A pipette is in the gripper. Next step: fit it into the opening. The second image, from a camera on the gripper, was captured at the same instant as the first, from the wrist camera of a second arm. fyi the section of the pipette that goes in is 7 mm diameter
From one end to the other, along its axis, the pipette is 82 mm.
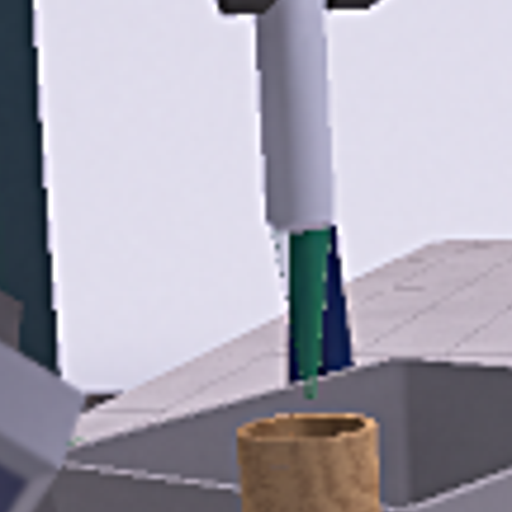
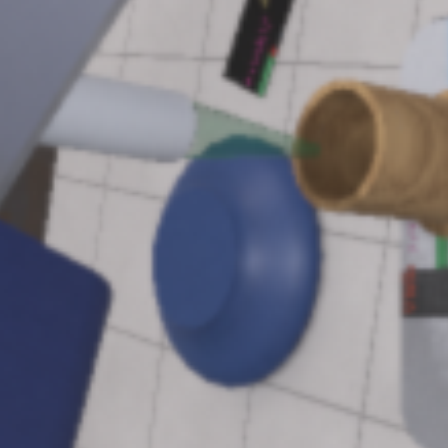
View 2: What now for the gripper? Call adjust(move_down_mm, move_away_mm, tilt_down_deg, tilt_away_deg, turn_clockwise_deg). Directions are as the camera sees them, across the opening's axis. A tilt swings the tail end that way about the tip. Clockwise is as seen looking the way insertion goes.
adjust(-1.0, 1.1, 0, 0, 0)
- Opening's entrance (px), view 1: (306, 427)
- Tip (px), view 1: (310, 397)
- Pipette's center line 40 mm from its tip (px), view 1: (292, 68)
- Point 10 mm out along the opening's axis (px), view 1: (301, 347)
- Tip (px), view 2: (317, 150)
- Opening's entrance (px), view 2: (336, 145)
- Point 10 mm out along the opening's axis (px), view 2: (275, 135)
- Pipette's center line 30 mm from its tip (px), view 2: (111, 117)
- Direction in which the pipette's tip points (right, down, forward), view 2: [0.70, 0.21, 0.68]
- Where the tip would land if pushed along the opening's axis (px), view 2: (341, 153)
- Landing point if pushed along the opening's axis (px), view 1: (312, 429)
